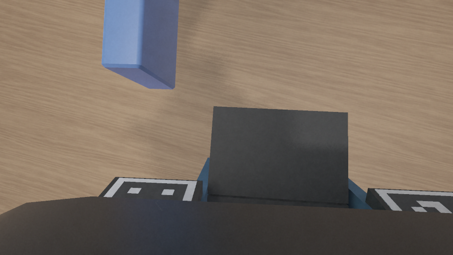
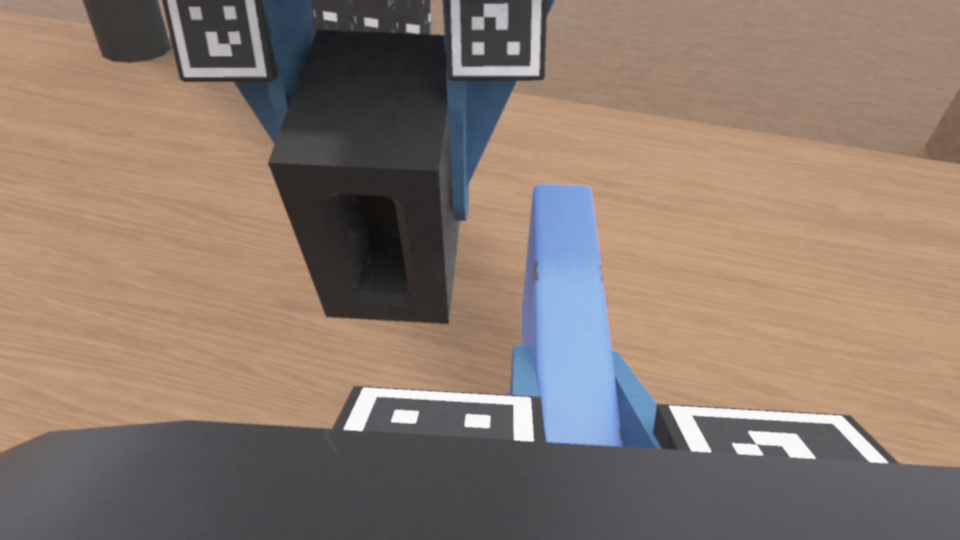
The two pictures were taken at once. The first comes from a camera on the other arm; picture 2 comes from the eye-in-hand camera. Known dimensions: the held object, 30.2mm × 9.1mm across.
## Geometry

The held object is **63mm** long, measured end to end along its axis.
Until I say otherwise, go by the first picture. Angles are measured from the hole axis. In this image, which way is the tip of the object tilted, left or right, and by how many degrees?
Right, 2 degrees
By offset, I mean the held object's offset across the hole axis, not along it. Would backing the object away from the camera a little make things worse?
No
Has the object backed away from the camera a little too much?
No
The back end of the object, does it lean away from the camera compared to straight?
No
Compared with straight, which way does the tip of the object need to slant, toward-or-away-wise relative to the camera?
Toward the camera
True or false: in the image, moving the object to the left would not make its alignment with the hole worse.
False
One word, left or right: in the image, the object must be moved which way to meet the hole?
right
